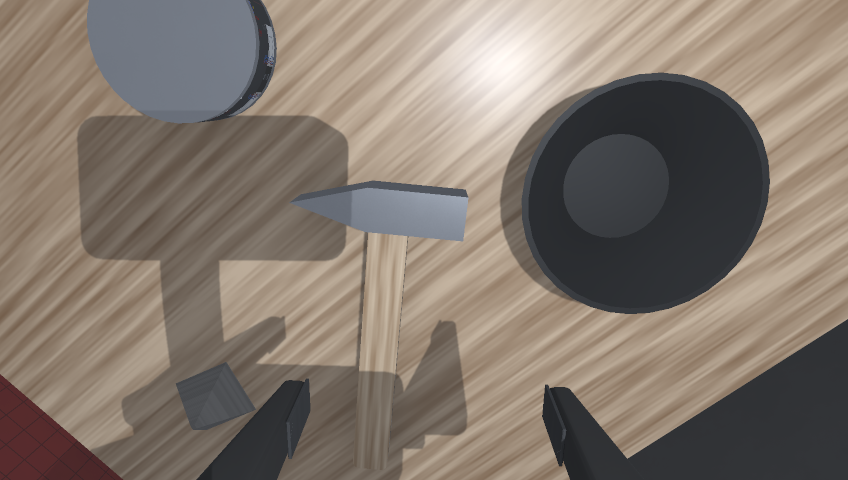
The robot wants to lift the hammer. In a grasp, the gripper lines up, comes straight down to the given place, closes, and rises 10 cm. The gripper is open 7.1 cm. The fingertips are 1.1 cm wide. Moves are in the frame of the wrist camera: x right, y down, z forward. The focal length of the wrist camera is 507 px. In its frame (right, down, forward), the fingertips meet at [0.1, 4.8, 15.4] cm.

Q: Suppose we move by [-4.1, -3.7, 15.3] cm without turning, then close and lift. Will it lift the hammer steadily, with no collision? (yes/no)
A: no
